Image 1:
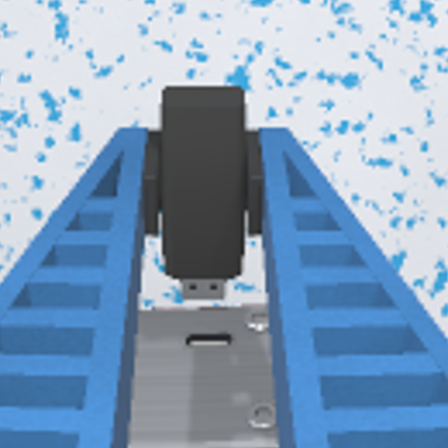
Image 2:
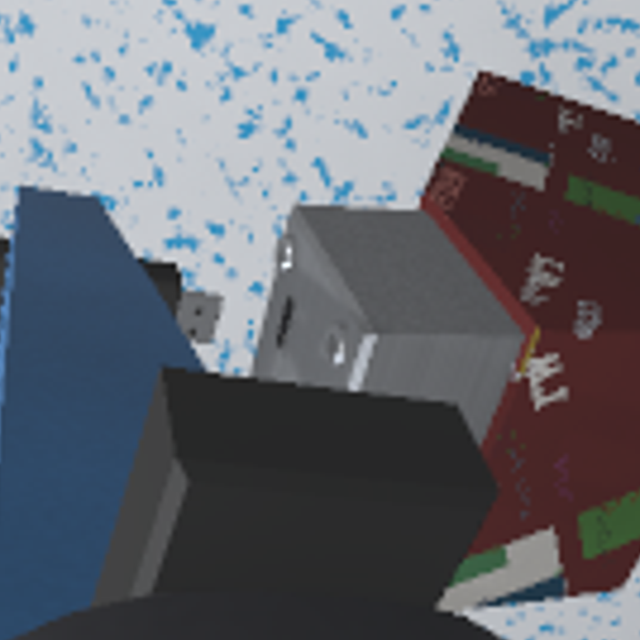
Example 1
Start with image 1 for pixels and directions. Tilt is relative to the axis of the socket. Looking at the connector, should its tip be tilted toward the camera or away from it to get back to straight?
away
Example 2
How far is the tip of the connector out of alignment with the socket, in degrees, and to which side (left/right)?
5 degrees, left
